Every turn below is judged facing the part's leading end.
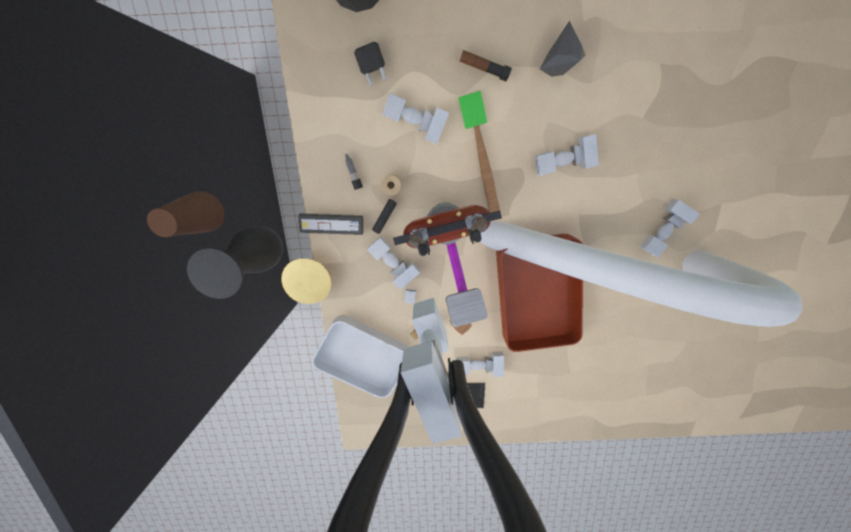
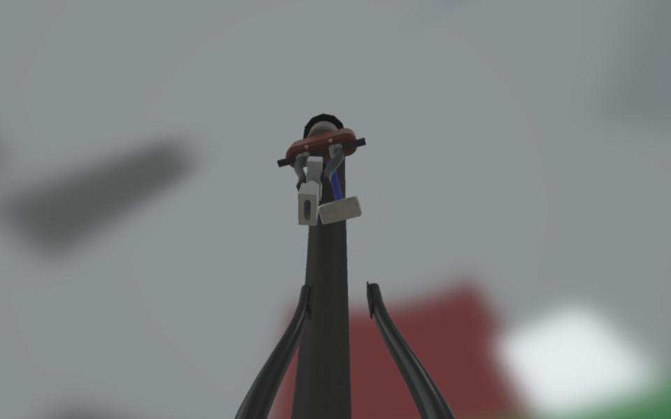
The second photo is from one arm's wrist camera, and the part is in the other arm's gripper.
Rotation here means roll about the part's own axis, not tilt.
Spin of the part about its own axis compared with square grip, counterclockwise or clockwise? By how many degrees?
clockwise, 18 degrees
